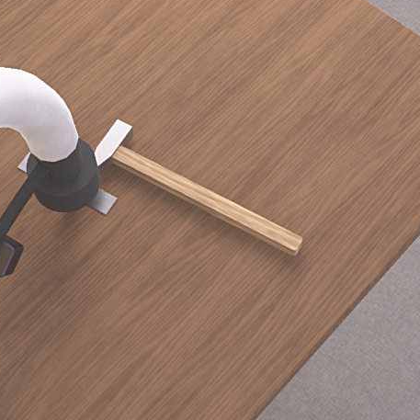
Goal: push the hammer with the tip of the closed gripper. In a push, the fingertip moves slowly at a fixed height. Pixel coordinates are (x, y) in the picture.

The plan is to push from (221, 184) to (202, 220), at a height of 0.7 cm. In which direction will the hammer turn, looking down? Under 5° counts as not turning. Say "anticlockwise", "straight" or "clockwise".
clockwise
